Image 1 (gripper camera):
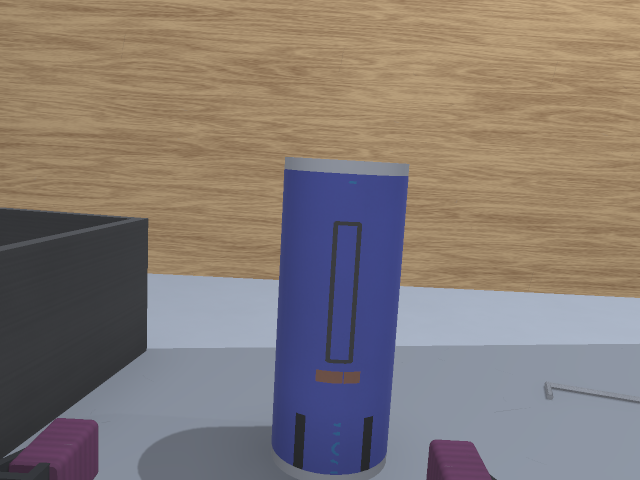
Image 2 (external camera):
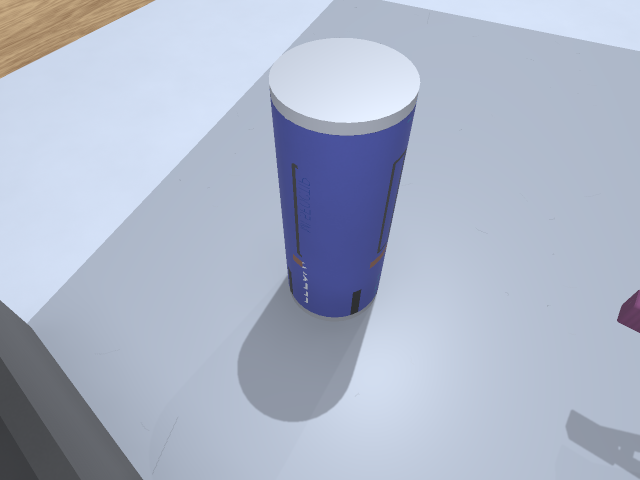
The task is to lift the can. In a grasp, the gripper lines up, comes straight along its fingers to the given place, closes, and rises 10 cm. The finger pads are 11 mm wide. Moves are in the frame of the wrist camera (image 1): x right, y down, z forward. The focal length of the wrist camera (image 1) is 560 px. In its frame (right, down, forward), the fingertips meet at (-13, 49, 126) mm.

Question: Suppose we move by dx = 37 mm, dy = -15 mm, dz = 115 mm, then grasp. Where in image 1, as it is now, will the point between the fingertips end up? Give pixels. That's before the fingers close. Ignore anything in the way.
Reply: (375, 318)

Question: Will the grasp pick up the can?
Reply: No

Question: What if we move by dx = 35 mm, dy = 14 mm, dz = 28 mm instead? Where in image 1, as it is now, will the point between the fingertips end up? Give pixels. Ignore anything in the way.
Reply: (400, 470)
